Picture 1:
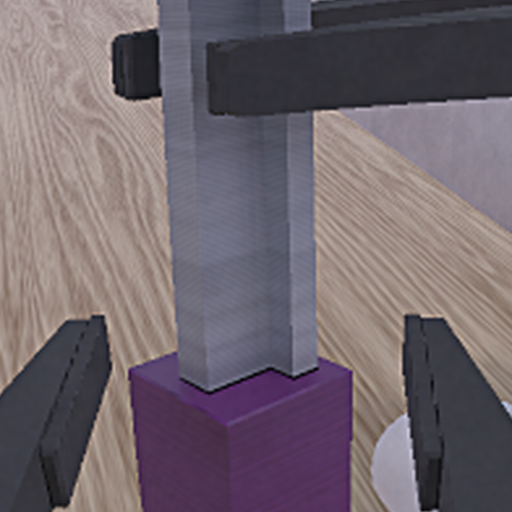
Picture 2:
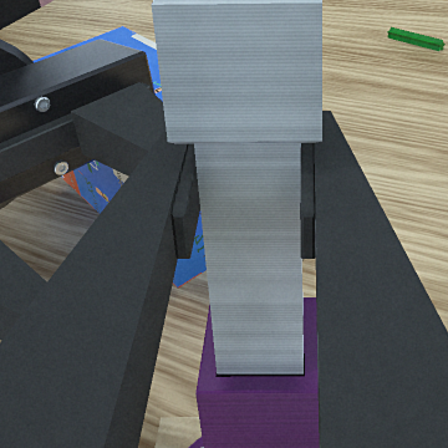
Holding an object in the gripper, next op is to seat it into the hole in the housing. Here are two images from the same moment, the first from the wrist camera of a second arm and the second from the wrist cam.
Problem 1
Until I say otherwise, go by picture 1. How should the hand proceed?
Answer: It's lined up and straight, so guide it straight in.
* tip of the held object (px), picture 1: (238, 366)
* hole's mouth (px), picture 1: (238, 368)
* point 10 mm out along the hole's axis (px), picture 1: (236, 307)
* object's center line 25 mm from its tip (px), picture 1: (230, 207)
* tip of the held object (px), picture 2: (262, 339)
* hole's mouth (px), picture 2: (262, 340)
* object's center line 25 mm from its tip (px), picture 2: (257, 246)
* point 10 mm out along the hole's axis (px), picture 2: (259, 305)
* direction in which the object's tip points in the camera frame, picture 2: [0.02, 0.88, 0.47]
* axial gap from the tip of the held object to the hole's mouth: 0 mm
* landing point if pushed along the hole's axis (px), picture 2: (262, 340)
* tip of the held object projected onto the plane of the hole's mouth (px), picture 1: (238, 368)
